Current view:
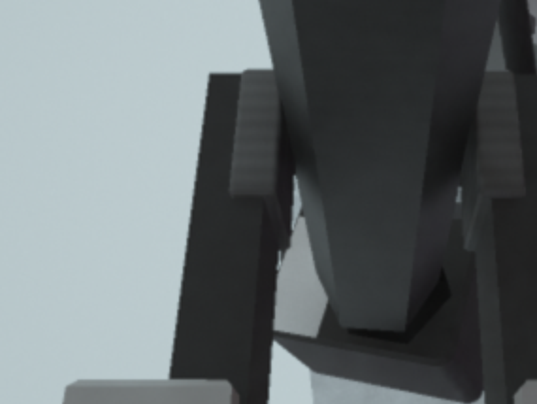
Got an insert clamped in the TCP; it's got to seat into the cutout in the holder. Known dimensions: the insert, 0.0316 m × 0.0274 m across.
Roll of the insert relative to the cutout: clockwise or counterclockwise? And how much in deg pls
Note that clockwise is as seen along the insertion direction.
counterclockwise, 11°
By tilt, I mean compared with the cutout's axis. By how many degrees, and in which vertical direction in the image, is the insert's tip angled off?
6° up
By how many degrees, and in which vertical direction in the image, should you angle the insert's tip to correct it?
6° down
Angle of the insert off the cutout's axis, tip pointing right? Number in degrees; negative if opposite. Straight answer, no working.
-19
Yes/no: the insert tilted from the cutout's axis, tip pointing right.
no
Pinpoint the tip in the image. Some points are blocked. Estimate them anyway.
(376, 278)
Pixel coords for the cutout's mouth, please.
(392, 286)
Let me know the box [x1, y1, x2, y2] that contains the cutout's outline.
[337, 235, 449, 343]
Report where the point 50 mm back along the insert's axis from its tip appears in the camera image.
(377, 195)
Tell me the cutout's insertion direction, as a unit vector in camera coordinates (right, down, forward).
[0.32, 0.54, 0.78]
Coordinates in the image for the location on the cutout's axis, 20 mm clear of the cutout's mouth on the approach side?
(366, 253)
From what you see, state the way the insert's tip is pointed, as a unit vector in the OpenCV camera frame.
[-0.01, 0.48, 0.88]
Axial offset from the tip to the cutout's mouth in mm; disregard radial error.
5 mm
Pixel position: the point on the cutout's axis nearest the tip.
(386, 278)
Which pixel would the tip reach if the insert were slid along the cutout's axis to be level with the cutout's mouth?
(383, 285)
